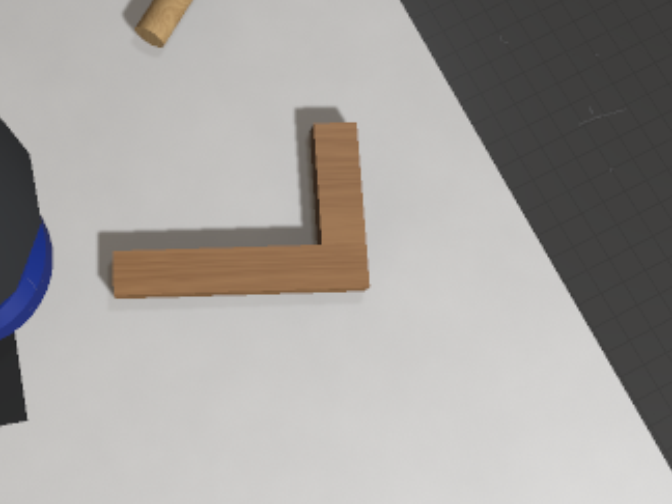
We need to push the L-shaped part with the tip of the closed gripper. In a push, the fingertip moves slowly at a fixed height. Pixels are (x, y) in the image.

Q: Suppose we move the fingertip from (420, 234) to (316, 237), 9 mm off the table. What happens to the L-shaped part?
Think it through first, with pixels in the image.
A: In the image, it goes mostly left.
The center of mass is at (272, 242).
The push's line passes through the center of mass.
Pushing left, through the center of mass, slides it with almost no turn.
Answer: It slides along with almost no turn.
